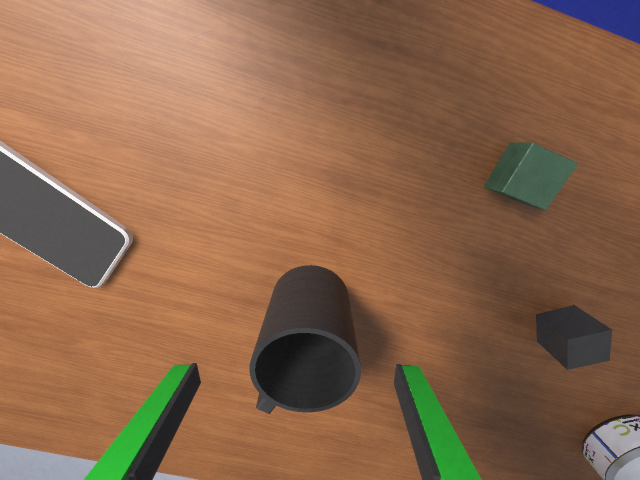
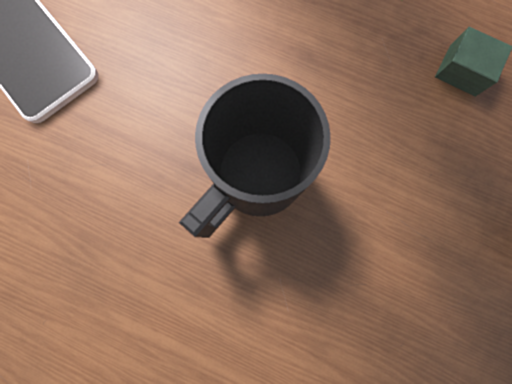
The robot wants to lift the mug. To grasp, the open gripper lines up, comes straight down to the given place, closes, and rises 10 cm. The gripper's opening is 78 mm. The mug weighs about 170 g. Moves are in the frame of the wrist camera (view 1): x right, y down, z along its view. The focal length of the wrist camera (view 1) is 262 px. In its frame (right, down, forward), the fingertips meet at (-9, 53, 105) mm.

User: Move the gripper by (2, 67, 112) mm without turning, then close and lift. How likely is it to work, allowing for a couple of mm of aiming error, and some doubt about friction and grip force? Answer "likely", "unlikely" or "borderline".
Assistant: borderline
